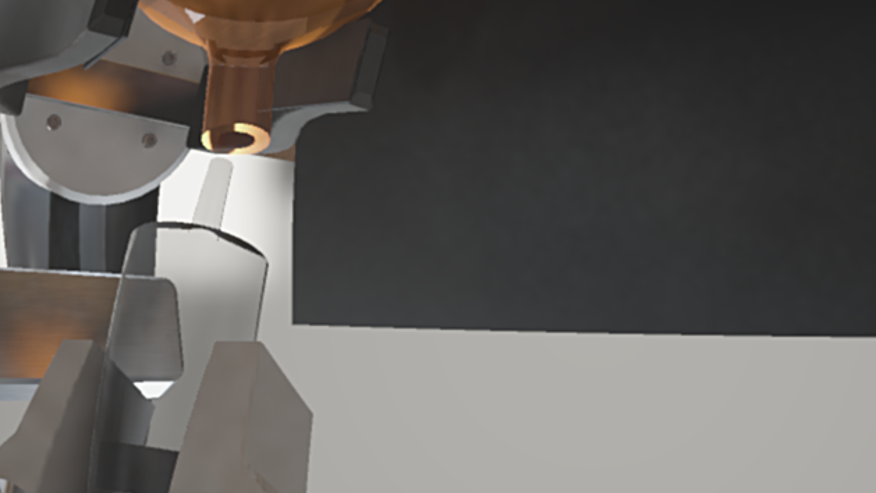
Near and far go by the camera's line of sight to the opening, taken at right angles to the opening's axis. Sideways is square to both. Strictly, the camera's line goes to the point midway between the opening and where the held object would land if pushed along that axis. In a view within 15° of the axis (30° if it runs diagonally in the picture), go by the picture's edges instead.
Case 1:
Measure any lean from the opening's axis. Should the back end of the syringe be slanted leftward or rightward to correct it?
It should be slanted rightward.
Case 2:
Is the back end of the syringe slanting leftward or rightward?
It slants leftward.
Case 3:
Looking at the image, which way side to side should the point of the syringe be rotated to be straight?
Left
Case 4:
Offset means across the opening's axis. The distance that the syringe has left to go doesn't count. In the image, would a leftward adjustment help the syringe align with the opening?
No
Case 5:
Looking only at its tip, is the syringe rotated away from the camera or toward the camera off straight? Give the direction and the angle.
Away from the camera, 5°
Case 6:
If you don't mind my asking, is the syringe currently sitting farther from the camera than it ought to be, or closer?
farther
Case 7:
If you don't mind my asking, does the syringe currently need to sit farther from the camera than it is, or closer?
closer
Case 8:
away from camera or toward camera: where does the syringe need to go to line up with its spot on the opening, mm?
toward camera, 6.1 mm
